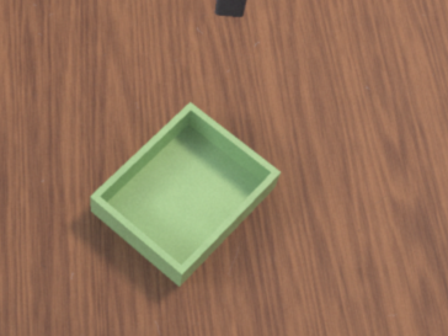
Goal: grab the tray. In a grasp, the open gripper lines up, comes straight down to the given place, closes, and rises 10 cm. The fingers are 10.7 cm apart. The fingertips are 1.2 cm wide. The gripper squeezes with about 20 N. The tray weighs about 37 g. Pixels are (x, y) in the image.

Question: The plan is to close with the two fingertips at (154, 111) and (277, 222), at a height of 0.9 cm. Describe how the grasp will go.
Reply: It's held firmly, and lifts cleanly.
